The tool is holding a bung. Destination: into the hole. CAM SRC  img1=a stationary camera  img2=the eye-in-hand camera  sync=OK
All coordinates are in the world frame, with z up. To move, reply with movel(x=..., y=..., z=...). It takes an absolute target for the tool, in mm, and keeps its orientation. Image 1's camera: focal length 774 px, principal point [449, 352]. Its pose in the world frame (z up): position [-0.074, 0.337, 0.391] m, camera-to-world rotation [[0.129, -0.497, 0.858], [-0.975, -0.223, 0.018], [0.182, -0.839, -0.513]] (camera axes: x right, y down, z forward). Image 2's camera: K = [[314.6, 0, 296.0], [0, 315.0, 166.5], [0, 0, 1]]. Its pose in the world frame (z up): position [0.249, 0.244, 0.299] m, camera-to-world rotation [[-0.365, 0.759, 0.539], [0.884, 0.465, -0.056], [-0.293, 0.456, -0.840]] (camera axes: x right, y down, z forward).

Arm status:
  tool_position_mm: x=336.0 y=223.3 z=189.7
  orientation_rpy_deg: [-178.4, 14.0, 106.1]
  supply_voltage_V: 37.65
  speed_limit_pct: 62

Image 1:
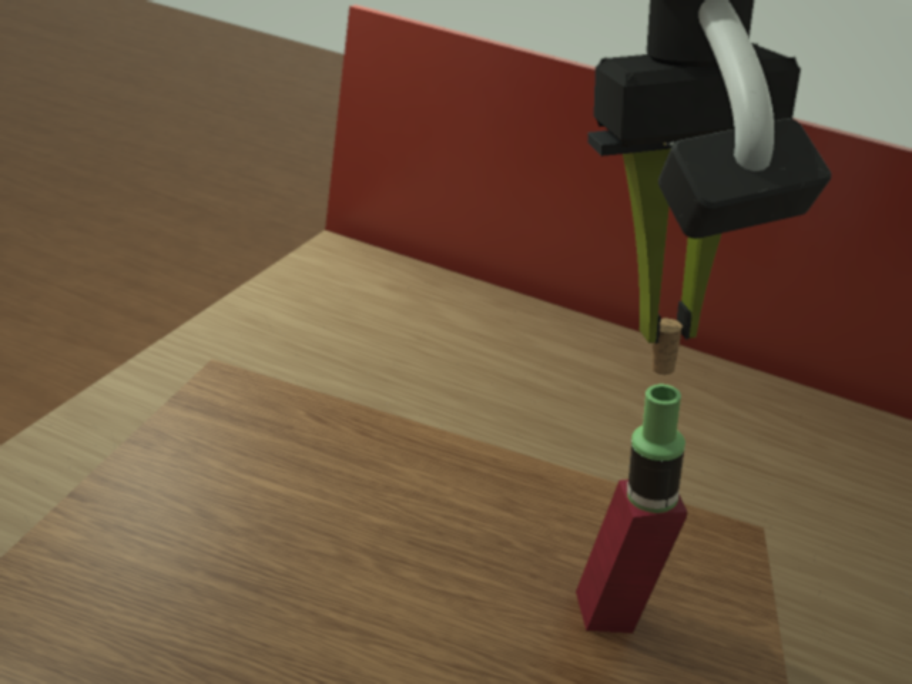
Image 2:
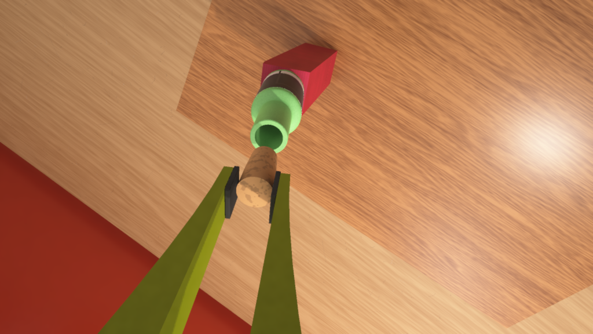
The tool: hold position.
movel(x=336.0, y=223.3, z=189.7)
